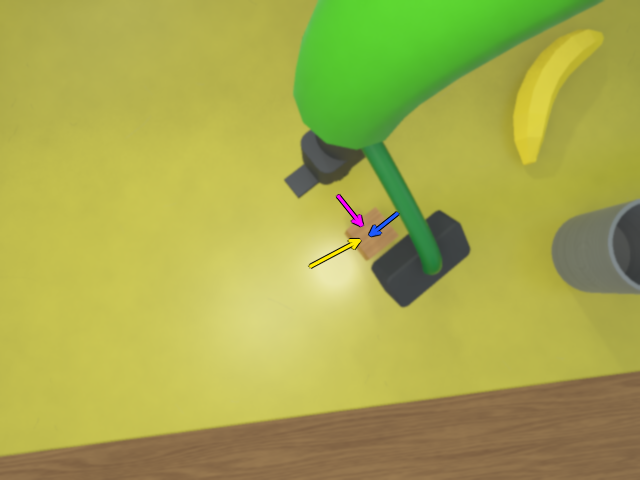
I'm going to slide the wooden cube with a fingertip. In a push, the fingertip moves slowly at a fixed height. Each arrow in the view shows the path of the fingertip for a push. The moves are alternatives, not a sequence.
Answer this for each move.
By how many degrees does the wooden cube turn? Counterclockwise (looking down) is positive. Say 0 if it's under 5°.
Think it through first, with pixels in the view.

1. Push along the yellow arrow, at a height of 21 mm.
Center of mass: (370, 234)
Path: (310, 266) to (358, 240)
The line of the push goes through the center of mass.
That leaves almost no lever to turn it.
Answer: 0

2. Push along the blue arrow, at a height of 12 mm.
Center of mass: (370, 234)
Path: (397, 213) to (370, 234)
The line of the push goes through the center of mass.
That leaves almost no lever to turn it.
Answer: 0
